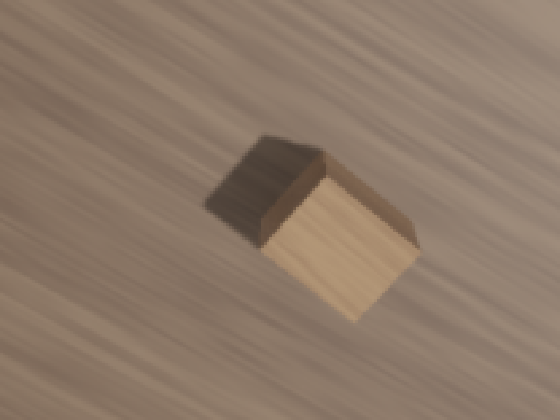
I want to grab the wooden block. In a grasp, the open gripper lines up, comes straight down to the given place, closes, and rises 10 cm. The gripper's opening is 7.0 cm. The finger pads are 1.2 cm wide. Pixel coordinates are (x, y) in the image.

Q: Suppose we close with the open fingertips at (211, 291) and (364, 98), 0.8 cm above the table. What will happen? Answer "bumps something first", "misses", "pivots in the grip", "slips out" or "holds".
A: holds
